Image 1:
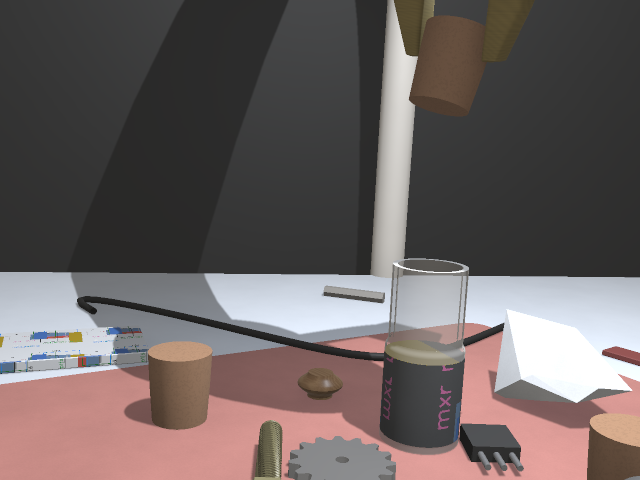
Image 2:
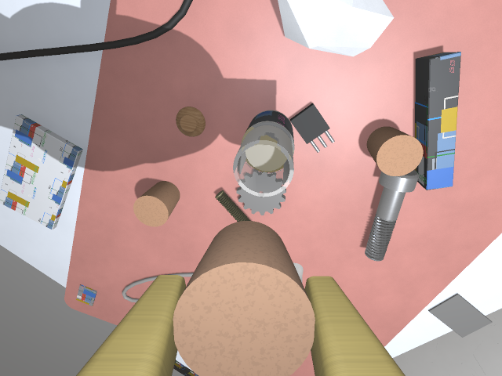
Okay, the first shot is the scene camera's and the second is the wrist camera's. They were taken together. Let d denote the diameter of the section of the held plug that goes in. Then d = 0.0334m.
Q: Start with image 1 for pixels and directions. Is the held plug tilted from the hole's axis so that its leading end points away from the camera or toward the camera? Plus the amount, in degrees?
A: 11 degrees toward
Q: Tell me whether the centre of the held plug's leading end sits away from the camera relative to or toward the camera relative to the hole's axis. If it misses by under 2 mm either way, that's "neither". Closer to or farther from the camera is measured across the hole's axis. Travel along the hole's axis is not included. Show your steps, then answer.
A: Image 1: leading end at (438, 106), hole at (430, 265)
Image 2: leading end at (247, 258), hole at (263, 169)
Let g be the gap along the axis, d the offset away from image 1's camera, and s the offset to the right in image 1
s ≈ -1.9 mm
In image 1 it looks 80.3 mm out along the axis: 0.98 g + 0.18 d = 80.3
In image 2 it looks 35.1 mm out along the axis: 0.38 g - 0.75 d - 0.55 s = 35.1
Solving: g = 82.6 mm, d = -3.6 mm
So: toward
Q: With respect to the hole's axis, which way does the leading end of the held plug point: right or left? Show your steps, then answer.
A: Leading end at (438, 106)
30 mm back along its center line: (454, 49)
If it were straight, that would be at (442, 44)
The difference has a component of 12.7 px right
At about 2.03 px/mm, that's 12.7 / 2.03 = 6.3 mm
Its rear end leans asin(6.3 / 30) = 12° that way, so its leading end points left
So: left
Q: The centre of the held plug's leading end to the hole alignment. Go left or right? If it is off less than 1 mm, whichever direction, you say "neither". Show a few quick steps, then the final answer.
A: Leading end at (438, 106), hole at (430, 265)
Gap along the axis ≈ 82.3 mm
Pushed straight in, it lands at (426, 266)
Its miss has a component of 3.7 px left
Scale that way ≈ 1.93 px/mm
Offset = 3.7 / 1.93 = 1.9 mm
So: right
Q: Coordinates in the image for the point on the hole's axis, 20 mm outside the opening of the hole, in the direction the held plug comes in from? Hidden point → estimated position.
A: (433, 227)
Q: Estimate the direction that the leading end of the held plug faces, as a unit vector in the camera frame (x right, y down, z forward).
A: [-0.28, 0.96, 0.01]
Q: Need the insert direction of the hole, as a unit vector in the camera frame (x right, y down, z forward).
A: [-0.04, 0.99, 0.16]
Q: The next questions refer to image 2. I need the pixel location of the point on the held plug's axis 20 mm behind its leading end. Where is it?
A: (246, 286)
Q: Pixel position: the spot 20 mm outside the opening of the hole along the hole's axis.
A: (260, 182)
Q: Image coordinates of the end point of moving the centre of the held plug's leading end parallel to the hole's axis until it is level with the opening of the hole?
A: (263, 175)
